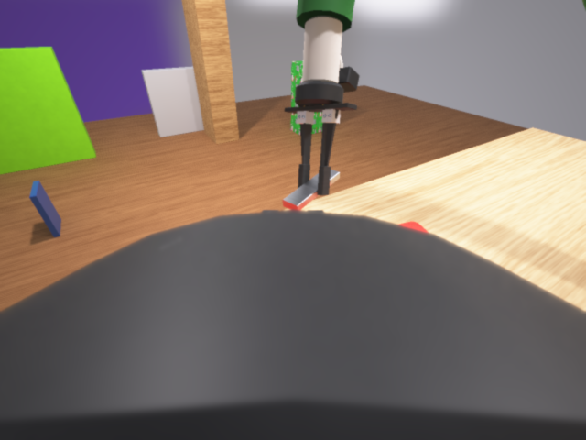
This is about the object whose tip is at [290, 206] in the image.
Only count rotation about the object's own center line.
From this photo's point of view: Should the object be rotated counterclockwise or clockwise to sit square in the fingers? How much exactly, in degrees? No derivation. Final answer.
Counterclockwise, 13°
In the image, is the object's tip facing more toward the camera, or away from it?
Toward
